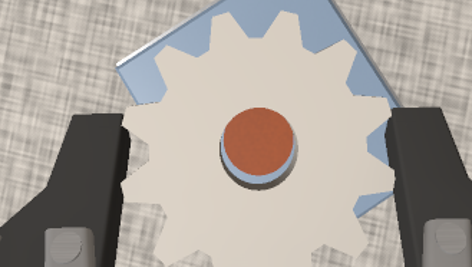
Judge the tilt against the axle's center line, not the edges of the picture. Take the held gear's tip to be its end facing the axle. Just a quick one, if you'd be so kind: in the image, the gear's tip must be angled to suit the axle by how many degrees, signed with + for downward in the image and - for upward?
-6°

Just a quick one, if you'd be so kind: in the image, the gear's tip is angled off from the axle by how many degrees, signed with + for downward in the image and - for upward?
+6°

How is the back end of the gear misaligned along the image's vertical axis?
Tilted up

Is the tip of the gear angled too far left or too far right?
Too far left

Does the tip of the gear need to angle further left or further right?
Further right

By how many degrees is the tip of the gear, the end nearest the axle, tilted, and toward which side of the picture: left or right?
3° to the left
